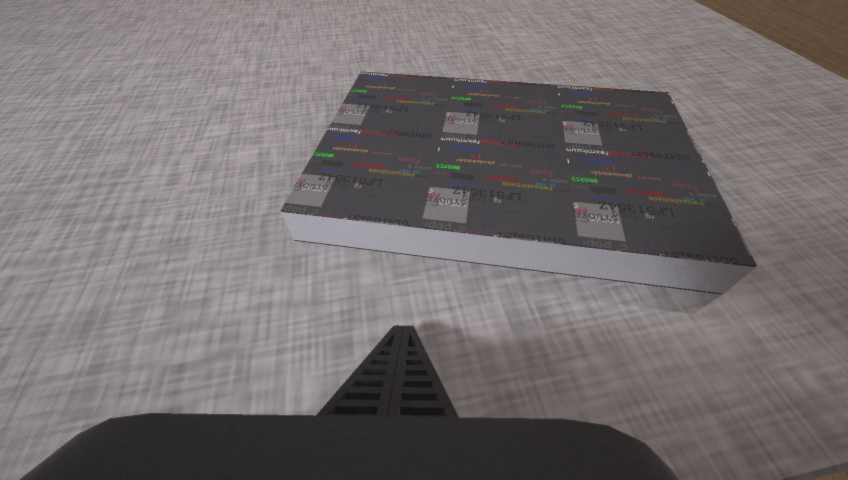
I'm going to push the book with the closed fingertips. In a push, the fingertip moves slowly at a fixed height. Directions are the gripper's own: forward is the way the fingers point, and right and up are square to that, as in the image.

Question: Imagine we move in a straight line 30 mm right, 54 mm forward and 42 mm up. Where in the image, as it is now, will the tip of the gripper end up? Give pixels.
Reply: [473, 201]

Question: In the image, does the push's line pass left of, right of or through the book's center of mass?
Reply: Through it

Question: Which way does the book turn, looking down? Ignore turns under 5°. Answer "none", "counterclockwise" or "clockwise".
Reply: none
